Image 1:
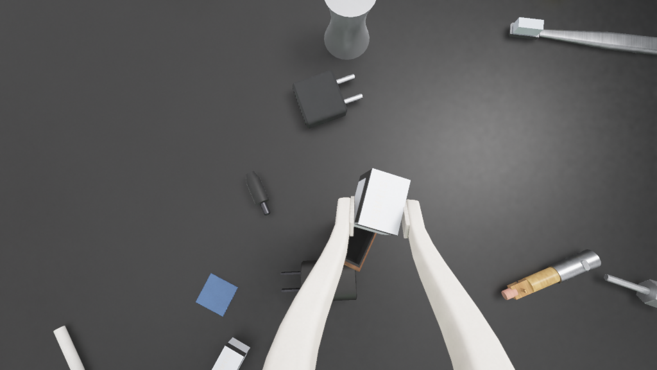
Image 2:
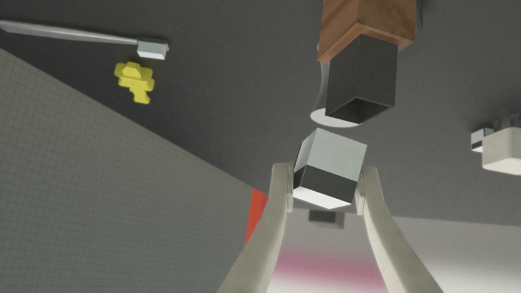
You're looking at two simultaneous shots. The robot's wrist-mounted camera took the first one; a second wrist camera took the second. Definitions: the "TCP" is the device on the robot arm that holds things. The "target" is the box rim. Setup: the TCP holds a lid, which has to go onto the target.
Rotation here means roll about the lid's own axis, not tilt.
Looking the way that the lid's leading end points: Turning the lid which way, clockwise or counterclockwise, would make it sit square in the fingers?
Counterclockwise

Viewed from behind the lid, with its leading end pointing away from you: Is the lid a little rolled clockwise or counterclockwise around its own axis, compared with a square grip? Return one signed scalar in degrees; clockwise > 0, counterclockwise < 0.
13

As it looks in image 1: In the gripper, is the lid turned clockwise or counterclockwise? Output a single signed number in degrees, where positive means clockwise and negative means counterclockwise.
13

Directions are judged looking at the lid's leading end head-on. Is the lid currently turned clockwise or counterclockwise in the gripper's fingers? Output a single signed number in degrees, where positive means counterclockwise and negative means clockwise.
13
